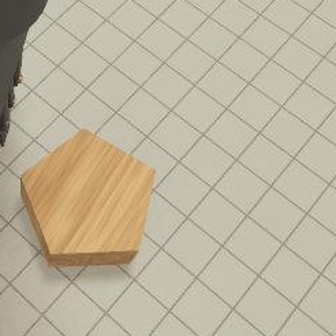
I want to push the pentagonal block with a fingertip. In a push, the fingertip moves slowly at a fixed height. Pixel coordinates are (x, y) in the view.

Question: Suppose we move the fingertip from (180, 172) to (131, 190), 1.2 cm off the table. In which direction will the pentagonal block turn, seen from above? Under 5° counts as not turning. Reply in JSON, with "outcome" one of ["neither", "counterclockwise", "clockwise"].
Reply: {"outcome": "neither"}

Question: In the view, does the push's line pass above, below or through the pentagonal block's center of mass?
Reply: Through it

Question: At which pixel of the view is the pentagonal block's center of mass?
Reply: (87, 203)

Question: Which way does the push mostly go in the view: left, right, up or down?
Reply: left
